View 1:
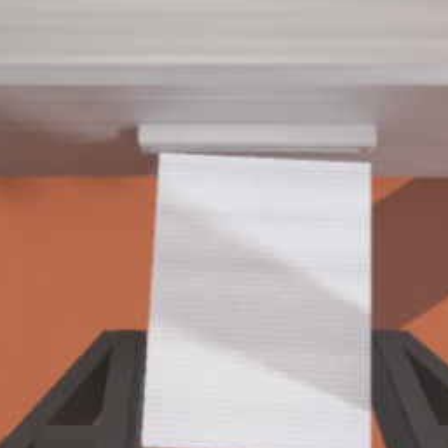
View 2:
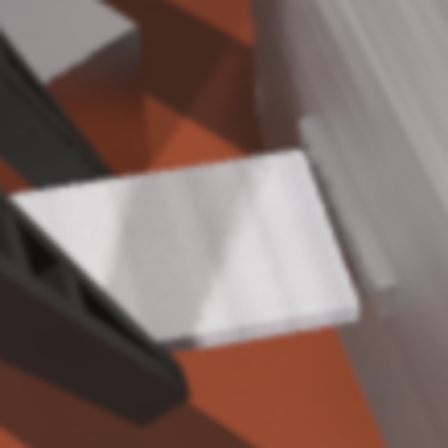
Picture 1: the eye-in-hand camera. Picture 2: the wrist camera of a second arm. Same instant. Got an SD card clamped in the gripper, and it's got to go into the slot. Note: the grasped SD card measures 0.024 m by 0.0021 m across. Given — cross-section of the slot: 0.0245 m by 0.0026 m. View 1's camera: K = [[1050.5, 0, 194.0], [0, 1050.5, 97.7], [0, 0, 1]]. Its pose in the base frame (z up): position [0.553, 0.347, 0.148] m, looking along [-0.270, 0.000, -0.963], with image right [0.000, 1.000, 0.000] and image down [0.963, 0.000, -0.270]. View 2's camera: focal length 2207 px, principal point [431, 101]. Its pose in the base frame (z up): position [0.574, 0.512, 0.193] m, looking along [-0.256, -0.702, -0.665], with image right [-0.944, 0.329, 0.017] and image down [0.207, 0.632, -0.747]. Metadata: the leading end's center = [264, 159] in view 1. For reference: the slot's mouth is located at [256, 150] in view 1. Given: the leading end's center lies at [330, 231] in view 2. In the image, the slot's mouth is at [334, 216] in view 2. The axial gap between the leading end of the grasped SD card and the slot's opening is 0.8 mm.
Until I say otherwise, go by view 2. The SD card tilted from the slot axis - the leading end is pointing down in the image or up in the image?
down

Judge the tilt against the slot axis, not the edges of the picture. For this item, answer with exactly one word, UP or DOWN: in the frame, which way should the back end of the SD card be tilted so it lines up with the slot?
DOWN

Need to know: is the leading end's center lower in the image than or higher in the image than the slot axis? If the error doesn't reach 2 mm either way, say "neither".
neither

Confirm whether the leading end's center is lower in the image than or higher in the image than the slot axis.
lower

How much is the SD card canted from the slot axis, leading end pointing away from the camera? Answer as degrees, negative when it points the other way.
-1

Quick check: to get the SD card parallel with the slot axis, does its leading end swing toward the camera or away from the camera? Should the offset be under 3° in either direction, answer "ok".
ok
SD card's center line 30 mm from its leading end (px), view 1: [255, 432]
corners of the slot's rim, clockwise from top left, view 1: [148, 147], [365, 147], [361, 152], [149, 152]
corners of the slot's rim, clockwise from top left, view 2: [301, 132], [371, 288], [371, 305], [301, 150]
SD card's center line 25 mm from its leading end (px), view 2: [92, 271]
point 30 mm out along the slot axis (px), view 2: [51, 280]
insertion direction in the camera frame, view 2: [0.94, -0.21, 0.26]
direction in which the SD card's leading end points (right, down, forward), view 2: [0.96, -0.15, 0.24]
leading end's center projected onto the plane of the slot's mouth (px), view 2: [337, 230]
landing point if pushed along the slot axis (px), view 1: [264, 152]

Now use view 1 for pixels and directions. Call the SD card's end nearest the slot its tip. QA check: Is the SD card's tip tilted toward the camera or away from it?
The tip is tilted 2° away from the camera.

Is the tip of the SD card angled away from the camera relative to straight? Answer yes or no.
yes
